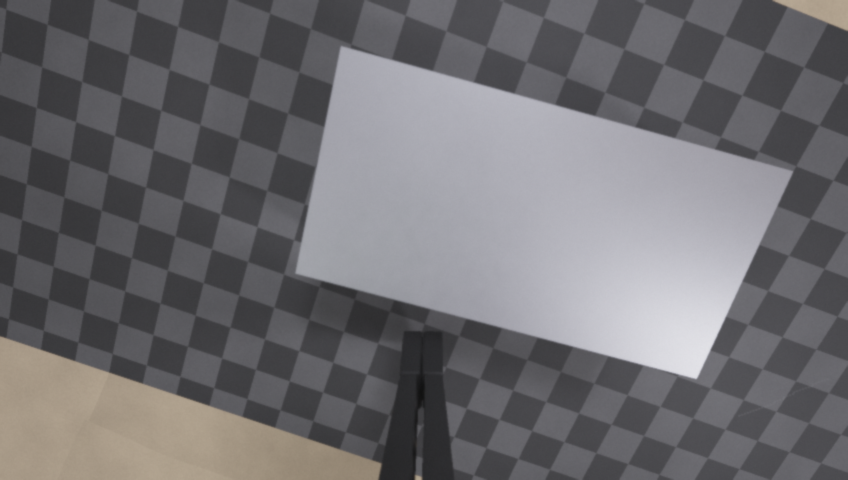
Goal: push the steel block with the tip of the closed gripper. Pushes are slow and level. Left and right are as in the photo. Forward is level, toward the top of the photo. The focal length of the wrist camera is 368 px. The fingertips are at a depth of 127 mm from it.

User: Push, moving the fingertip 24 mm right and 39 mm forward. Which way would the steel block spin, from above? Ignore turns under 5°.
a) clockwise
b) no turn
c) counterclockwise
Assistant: b
